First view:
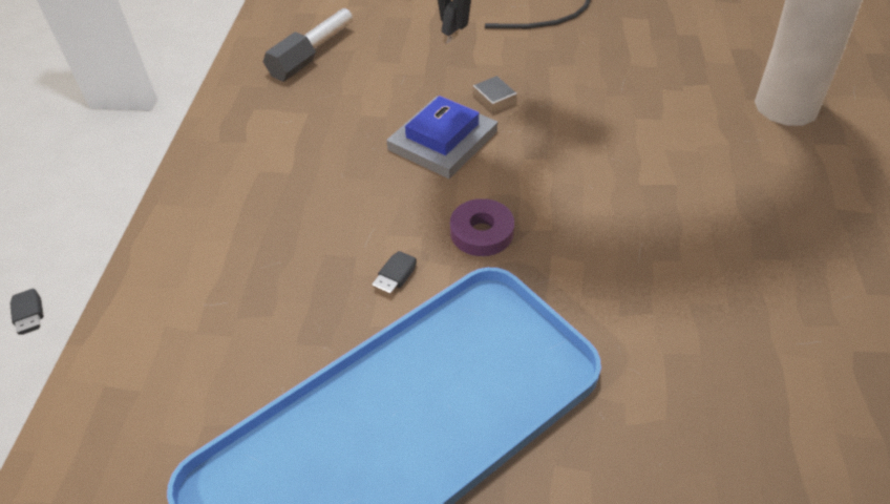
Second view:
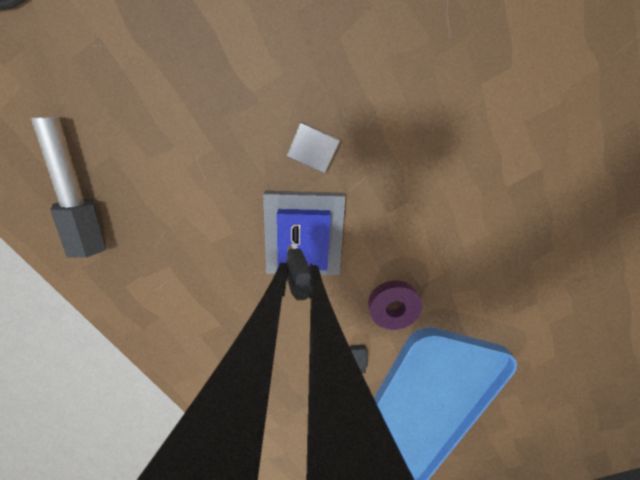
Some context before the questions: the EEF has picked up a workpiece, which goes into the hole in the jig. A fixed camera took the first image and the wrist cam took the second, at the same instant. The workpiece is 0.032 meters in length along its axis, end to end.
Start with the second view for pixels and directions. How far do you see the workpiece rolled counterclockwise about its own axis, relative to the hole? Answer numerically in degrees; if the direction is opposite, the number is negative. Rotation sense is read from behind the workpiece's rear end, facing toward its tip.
-3
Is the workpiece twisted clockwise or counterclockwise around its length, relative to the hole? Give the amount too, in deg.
Clockwise, 3°
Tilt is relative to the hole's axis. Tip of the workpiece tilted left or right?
Left
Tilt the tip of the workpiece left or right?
Right
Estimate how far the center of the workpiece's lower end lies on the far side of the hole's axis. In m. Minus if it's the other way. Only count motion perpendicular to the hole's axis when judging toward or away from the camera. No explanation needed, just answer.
-0.013
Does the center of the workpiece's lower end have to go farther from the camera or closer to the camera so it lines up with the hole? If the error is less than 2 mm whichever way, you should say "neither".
Farther
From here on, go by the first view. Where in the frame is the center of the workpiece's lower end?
(449, 38)
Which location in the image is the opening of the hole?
(441, 111)
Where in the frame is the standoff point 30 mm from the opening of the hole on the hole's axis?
(440, 79)
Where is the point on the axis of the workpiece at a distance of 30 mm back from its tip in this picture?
(456, 4)
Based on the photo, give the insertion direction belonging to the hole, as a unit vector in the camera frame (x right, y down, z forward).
[0.04, 0.66, 0.75]
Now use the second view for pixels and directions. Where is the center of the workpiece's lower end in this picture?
(290, 255)
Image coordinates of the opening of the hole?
(295, 234)
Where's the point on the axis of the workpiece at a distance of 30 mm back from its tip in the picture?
(301, 284)
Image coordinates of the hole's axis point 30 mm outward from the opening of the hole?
(293, 253)
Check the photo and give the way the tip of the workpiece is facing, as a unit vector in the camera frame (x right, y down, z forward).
[-0.22, -0.45, 0.86]
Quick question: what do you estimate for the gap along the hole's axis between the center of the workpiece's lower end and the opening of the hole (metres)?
0.058 m
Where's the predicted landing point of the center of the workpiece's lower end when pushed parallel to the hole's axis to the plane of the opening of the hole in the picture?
(295, 217)
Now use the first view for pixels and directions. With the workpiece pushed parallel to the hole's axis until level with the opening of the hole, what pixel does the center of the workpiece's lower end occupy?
(451, 103)
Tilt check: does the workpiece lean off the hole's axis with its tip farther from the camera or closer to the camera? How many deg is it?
Farther, 9°
